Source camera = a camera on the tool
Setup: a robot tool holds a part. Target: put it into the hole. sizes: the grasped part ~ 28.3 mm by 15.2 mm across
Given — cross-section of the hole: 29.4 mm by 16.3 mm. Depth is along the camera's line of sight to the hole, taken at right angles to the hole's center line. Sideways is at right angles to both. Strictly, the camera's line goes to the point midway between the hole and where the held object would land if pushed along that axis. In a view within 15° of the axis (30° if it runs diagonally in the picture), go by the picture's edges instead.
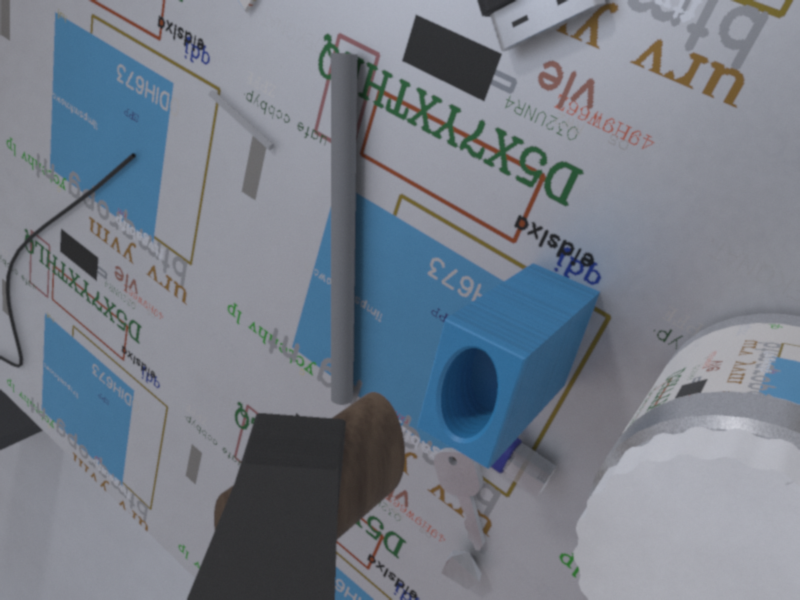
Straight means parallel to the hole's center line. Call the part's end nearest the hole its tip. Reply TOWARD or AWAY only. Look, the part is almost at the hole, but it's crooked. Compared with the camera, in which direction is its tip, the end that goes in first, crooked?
TOWARD
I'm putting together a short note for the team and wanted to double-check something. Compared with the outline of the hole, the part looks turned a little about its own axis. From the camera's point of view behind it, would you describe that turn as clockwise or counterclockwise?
Counterclockwise
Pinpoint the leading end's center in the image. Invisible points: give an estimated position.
(378, 444)
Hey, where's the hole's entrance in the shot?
(466, 395)
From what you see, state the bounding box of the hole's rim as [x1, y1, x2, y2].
[439, 349, 496, 439]
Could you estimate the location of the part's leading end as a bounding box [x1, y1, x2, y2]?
[353, 392, 405, 493]
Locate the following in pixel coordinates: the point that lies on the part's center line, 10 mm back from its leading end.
(349, 467)
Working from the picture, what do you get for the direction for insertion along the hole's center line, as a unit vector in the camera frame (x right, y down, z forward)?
[0.55, -0.30, 0.78]
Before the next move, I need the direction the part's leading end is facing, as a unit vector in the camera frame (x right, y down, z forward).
[0.62, -0.35, 0.70]
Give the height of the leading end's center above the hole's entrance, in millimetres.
39
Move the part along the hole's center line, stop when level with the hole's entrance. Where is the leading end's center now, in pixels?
(460, 378)
